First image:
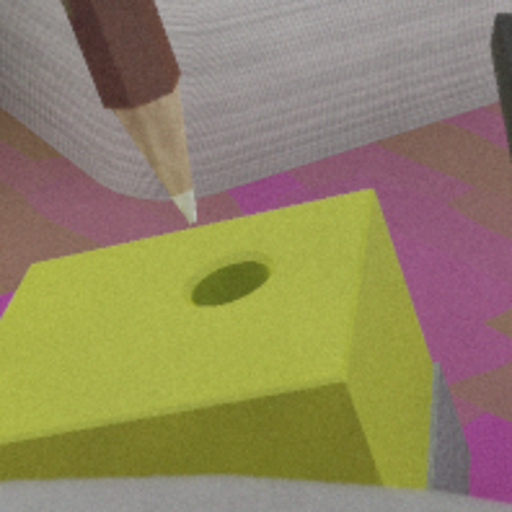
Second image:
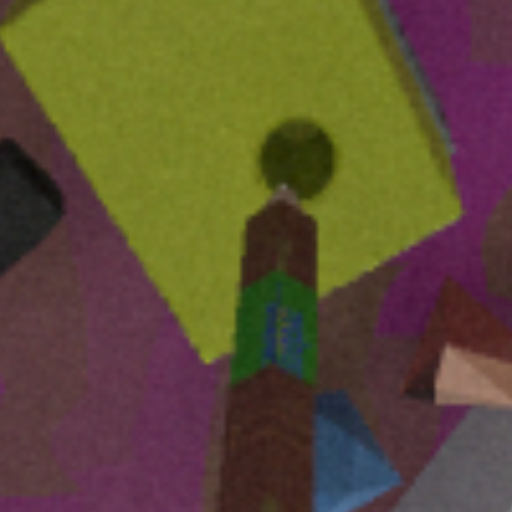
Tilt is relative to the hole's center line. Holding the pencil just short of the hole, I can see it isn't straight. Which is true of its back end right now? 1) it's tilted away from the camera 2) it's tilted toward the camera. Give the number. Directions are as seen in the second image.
1
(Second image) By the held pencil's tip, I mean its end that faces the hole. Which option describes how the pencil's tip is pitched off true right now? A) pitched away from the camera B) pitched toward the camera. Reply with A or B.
B
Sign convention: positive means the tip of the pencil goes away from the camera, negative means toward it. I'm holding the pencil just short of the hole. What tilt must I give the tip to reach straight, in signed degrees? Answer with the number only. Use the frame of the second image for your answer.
2
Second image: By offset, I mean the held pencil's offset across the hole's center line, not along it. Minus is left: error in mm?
-1.9 mm
